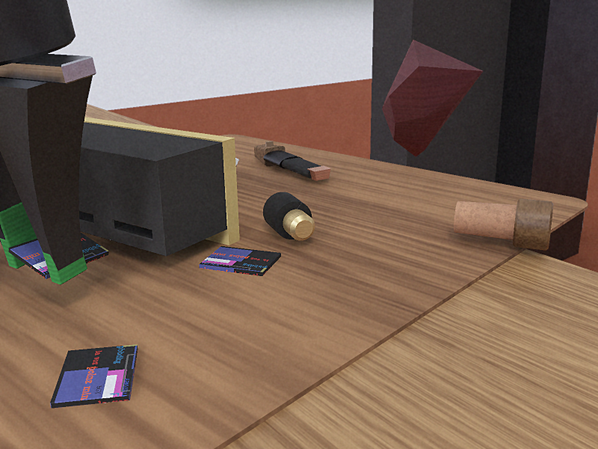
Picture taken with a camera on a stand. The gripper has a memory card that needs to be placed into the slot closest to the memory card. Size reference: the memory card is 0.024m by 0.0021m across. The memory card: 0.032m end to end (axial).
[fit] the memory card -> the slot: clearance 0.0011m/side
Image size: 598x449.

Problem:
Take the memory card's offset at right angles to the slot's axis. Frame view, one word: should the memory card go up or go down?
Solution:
down
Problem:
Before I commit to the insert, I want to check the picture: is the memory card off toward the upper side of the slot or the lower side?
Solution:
It's off toward the upper side in the picture.
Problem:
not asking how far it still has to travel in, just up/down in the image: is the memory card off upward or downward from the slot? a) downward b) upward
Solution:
b
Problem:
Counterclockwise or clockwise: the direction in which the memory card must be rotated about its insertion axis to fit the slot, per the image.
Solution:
counterclockwise
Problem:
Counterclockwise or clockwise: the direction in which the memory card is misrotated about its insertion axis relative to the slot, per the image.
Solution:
clockwise
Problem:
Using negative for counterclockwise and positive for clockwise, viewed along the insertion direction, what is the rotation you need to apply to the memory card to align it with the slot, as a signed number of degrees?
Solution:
-16°
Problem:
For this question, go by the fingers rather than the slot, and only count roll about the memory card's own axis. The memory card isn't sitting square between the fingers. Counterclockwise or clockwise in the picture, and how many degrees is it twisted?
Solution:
Clockwise, 16°
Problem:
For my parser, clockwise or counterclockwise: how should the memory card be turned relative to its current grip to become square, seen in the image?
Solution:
counterclockwise
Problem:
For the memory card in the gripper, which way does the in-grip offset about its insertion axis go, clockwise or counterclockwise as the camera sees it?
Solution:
clockwise
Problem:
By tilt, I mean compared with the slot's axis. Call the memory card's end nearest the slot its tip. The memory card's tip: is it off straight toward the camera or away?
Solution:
Away, by 2°.
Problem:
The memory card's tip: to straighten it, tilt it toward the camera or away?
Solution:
Toward, by 2°.
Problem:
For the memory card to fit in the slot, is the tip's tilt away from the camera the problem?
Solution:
Yes
